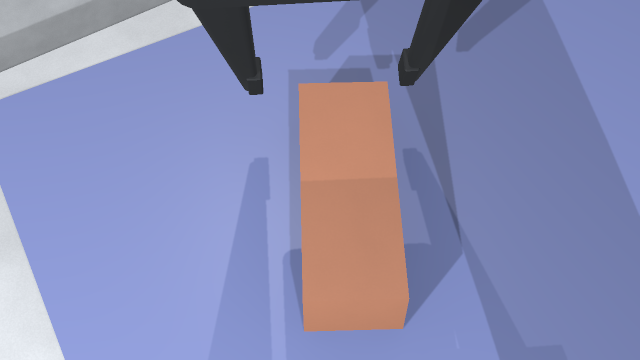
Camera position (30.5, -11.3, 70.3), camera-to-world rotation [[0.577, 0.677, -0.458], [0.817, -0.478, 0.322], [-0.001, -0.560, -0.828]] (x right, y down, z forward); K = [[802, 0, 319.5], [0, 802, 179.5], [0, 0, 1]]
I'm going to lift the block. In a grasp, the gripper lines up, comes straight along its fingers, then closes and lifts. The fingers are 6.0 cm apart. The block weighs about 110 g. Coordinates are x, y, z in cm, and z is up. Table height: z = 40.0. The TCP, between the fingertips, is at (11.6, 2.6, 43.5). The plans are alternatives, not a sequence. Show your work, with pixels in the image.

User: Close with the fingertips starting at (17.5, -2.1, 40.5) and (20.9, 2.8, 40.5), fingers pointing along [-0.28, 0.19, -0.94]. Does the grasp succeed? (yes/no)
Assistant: Open fingertips: (321, 264) and (463, 261)
Their height above the table: 0.5 cm
Way in: a finger hits the block at (307, 267).
Answer: no

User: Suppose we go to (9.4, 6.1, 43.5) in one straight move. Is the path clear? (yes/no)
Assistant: Path of the gripper's tip: (331, 79) to (364, 17)
Height above the table: 3.5 cm to 3.5 cm
Nothing is in the way.
Answer: yes

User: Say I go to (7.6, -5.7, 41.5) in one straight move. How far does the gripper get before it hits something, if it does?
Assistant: Path of the gripper's tip: (331, 79) to (129, 135)
Height above the table: 3.5 cm to 1.5 cm
After 2.7 cm, a finger hits the block at (352, 100).
Answer: About 2.7 cm

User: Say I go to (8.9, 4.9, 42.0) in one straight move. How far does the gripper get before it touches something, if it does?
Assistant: Path of the gripper's tip: (331, 79) to (336, 45)
Height above the table: 3.5 cm to 2.0 cm
Nothing is in the way.
Answer: All the way

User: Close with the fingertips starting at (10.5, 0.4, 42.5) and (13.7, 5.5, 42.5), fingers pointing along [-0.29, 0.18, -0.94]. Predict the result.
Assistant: Open fingertips: (277, 99) and (410, 95)
Their height above the table: 2.5 cm
Way in: clear.
The fingers overlap it by 0.4 cm from their tips.
Width at the pads: 4.0 cm
Once gripped, the pads press on it head-on.
Weight: about 110 g
Center of mass: (348, 199)
The pads can hold that.
Answer: It's held firmly, and lifts cleanly.

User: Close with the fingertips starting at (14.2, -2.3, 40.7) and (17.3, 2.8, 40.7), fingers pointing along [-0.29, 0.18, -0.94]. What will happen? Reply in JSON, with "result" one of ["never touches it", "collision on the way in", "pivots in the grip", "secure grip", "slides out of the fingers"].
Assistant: Open fingertips: (273, 208) and (409, 199)
Their height above the table: 0.7 cm
Way in: clear.
The fingers overlap it by 2.4 cm from their tips.
Width at the pads: 4.0 cm
Once gripped, the pads press on it head-on.
Weight: about 110 g
Center of mass: (348, 199)
The pads can hold that.
Answer: {"result": "secure grip"}

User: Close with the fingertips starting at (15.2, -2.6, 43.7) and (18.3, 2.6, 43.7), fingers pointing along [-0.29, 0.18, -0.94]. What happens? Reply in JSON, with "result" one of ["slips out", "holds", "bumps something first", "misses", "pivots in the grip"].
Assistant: Open fingertips: (278, 189) and (428, 180)
Their height above the table: 3.7 cm
Way in: clear.
Between the pads: nothing. They close 0.8 cm short of it.
Answer: {"result": "misses"}
